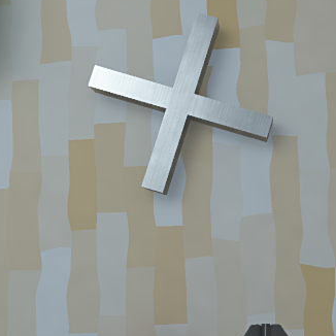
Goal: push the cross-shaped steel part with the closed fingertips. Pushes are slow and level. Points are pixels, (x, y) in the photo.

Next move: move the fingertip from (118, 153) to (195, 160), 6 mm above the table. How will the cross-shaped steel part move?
It slides, and turns counterclockwise by about 30° (seen from above).
